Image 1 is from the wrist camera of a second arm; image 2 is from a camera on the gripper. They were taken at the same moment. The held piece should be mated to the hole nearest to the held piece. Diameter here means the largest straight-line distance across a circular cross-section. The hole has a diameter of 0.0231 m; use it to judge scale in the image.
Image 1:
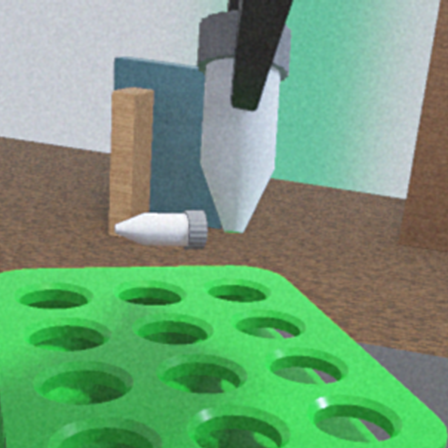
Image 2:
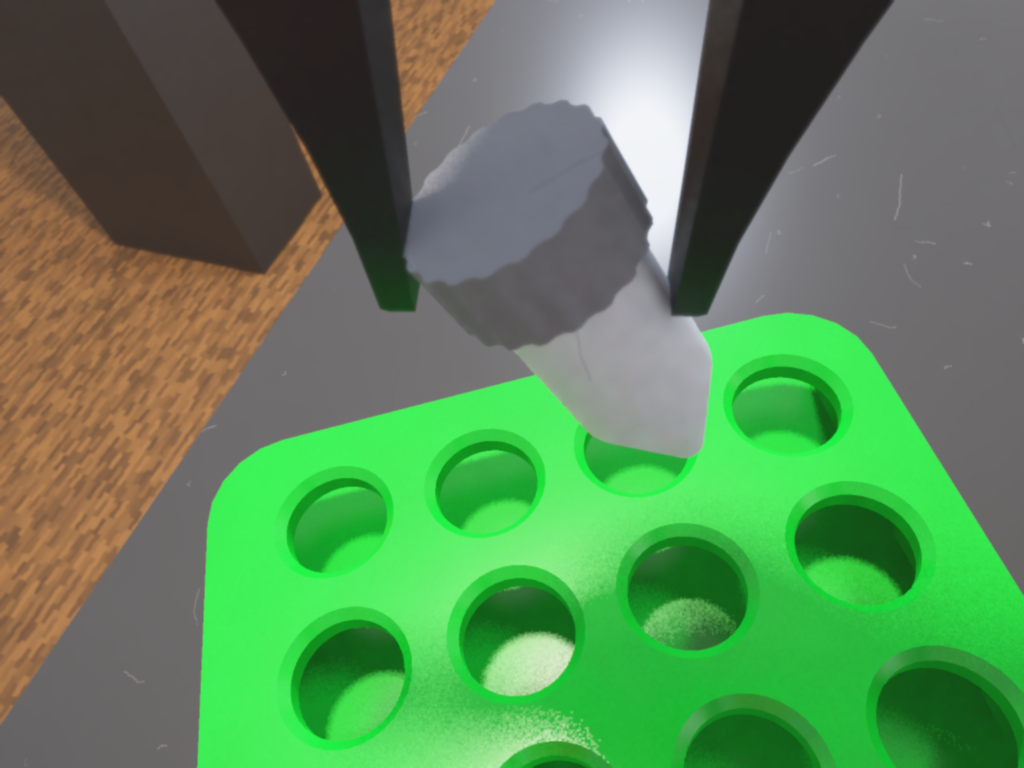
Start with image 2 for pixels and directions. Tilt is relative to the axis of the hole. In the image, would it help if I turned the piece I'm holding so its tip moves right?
No
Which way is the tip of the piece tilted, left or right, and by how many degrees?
Right, 22 degrees
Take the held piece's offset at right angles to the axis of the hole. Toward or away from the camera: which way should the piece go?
Toward the camera
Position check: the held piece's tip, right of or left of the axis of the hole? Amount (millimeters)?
left, 1.0 mm
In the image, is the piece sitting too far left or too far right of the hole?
Left
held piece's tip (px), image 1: (233, 232)
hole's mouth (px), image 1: (202, 372)
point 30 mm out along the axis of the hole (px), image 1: (209, 277)
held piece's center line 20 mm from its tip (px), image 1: (237, 159)
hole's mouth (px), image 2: (686, 587)
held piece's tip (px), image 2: (687, 443)
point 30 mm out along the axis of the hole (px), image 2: (690, 517)
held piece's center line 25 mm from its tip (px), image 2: (619, 352)
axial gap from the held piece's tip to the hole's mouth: 43.6 mm
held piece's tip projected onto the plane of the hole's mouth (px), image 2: (682, 559)
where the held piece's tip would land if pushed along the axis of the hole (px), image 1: (221, 373)
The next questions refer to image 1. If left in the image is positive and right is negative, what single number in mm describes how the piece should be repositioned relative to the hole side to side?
+5.7 mm
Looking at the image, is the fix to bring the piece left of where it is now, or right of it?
The fix is to bring it left.
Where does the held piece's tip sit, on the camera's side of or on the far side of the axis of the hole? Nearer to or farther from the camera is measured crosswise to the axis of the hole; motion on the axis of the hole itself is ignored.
far side
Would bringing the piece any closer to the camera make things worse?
No
